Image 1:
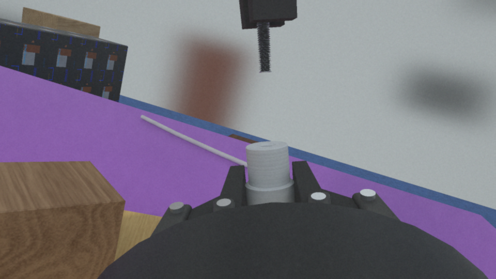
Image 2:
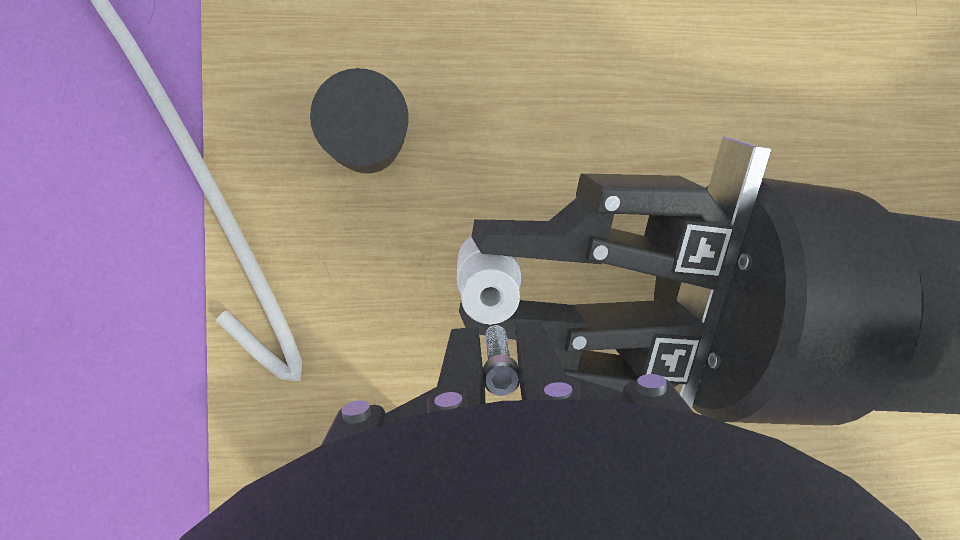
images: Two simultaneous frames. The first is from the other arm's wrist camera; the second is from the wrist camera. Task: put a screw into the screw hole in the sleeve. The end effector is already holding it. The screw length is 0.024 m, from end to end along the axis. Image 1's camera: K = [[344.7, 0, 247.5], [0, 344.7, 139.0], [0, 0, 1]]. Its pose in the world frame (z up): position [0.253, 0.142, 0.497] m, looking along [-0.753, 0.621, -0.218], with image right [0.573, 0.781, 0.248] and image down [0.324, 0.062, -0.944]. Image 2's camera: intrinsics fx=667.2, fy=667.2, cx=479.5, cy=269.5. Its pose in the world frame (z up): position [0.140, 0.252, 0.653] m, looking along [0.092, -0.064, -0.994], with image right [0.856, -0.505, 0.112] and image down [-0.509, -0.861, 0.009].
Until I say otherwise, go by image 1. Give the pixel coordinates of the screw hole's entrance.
(266, 144)
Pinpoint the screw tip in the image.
(265, 72)
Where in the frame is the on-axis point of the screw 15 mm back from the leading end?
(263, 31)
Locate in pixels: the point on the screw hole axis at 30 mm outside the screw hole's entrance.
(260, 67)
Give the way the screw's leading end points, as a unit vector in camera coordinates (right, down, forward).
[0.06, 0.98, 0.18]
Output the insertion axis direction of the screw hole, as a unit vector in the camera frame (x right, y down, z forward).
[0.08, 0.98, 0.17]
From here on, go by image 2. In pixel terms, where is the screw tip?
(495, 334)
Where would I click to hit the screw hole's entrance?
(490, 297)
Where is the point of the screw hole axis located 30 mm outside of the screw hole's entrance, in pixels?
(494, 344)
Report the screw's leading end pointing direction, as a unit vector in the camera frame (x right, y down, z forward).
[-0.03, -0.31, 0.95]
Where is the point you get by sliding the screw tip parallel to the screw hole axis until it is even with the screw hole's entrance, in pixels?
(492, 292)
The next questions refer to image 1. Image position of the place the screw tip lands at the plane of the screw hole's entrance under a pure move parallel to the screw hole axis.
(270, 144)
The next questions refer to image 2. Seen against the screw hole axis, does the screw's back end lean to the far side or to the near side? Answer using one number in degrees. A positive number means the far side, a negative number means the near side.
-1.3
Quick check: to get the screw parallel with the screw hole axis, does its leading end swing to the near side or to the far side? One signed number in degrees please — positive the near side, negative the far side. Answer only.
1.3
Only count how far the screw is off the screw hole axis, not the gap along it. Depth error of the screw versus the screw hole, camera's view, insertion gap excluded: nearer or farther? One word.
nearer
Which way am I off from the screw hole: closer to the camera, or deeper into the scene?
Closer to the camera.
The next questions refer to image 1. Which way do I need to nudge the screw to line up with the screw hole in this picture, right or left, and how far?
Left, 1.7 mm
